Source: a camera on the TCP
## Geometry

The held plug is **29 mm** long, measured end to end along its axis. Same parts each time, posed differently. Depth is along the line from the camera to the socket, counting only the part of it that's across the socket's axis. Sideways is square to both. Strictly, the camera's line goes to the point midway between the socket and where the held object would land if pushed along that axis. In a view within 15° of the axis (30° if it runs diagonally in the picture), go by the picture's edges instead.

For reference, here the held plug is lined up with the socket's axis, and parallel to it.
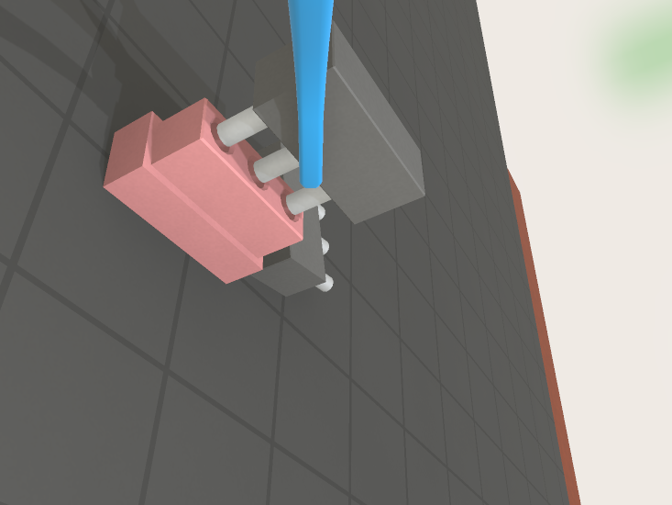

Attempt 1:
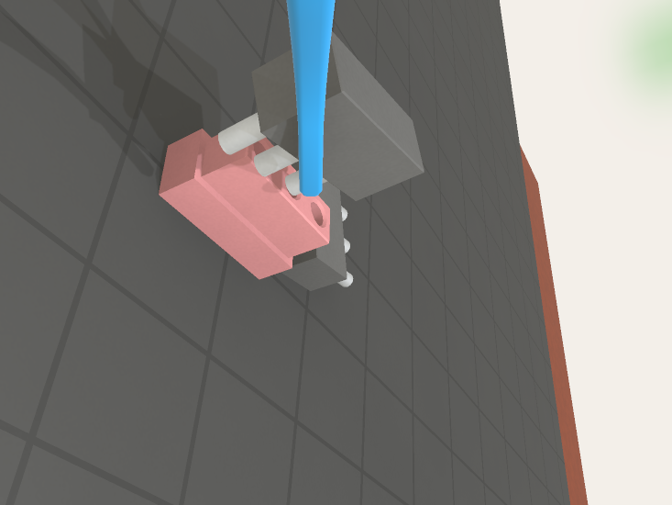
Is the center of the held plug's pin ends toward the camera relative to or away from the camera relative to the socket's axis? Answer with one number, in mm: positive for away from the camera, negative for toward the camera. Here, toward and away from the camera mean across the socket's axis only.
-19.1
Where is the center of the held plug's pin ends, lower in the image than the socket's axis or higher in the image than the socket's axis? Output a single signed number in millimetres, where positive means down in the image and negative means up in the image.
-6.6
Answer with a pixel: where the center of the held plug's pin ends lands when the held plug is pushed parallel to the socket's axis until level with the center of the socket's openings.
[245, 172]
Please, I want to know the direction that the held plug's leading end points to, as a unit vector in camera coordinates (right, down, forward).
[-0.84, 0.28, 0.46]

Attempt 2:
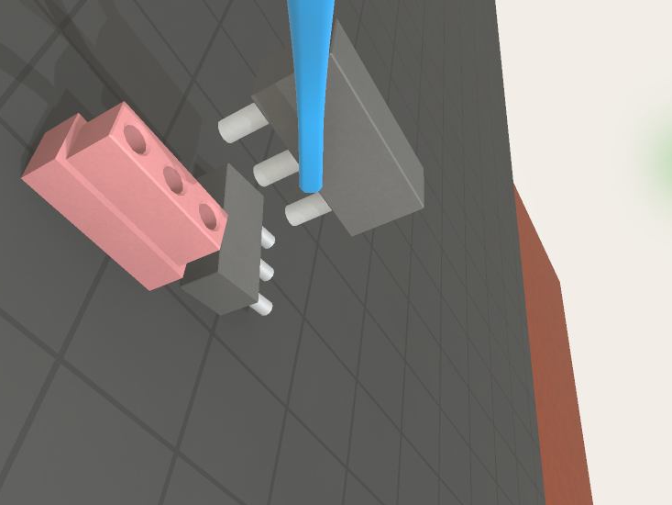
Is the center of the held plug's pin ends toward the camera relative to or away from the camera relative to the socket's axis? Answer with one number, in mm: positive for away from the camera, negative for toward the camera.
1.6
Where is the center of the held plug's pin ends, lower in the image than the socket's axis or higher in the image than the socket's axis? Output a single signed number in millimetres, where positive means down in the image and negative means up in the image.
6.9
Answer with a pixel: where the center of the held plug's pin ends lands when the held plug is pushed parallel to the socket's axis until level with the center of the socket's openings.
[193, 206]
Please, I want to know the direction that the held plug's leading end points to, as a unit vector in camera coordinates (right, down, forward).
[-0.84, 0.28, 0.46]

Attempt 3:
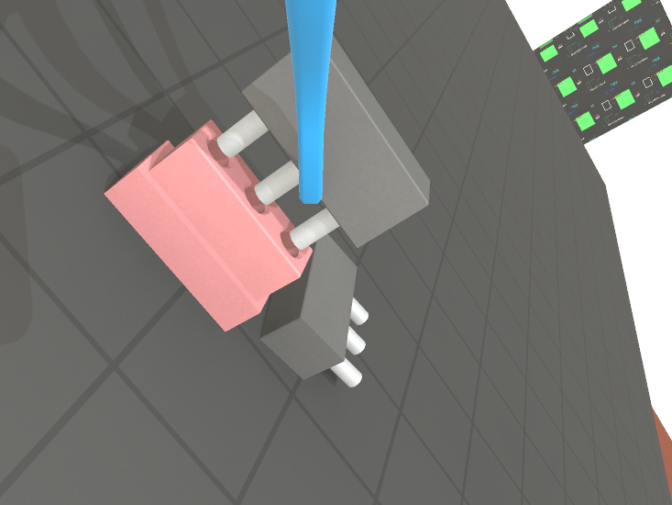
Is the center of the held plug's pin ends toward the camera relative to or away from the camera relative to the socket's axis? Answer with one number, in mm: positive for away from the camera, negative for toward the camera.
-0.1
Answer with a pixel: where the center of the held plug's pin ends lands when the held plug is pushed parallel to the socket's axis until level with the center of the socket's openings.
[256, 198]
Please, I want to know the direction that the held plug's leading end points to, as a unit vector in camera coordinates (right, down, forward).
[-0.79, 0.44, 0.43]

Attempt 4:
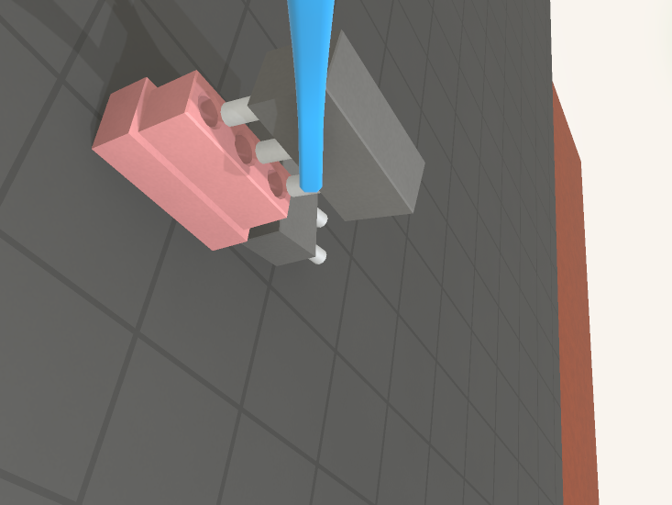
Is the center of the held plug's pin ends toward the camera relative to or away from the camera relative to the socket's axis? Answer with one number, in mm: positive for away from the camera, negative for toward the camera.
1.5
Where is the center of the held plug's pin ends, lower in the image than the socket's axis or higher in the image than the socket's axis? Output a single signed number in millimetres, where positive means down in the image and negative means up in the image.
1.9
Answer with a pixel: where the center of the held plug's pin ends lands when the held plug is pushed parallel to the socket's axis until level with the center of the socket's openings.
[252, 156]
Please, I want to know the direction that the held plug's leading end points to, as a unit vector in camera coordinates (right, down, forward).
[-0.82, 0.01, 0.57]
